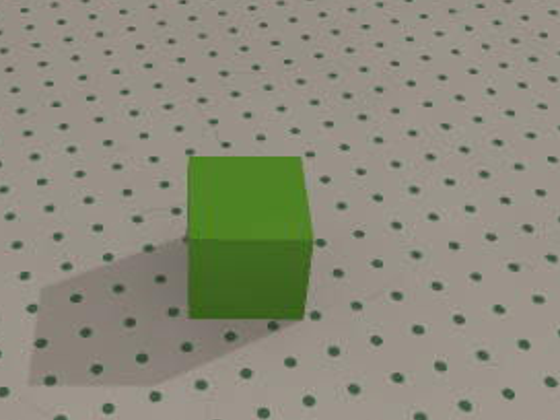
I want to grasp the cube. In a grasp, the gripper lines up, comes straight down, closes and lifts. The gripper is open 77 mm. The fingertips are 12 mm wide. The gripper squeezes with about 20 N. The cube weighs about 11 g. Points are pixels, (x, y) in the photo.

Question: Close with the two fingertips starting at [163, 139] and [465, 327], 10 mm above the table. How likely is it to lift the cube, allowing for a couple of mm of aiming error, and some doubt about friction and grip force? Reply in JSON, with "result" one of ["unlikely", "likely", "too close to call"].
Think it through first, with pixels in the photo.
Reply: Way in: clear.
The fingers overlap it by 13 mm from their tips.
They meet a corner or a slope.
That's too steep for friction to hold.
Answer: {"result": "unlikely"}
